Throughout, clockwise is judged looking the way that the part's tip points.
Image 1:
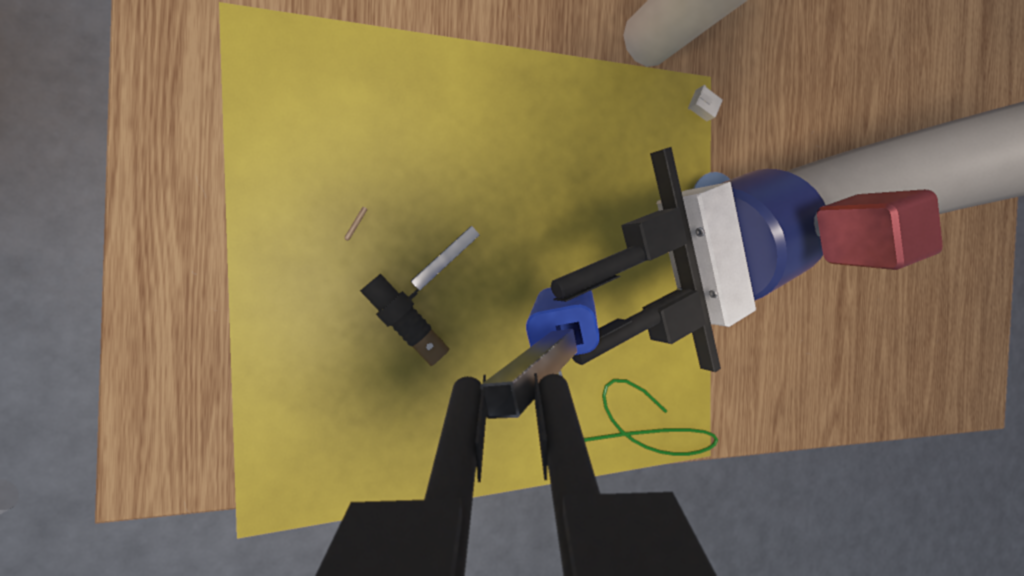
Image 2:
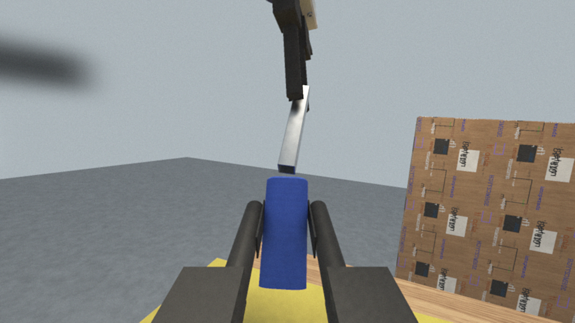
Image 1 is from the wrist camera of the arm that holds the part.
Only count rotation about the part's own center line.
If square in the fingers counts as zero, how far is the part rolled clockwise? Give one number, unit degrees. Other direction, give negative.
-11

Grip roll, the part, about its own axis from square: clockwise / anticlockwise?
anticlockwise
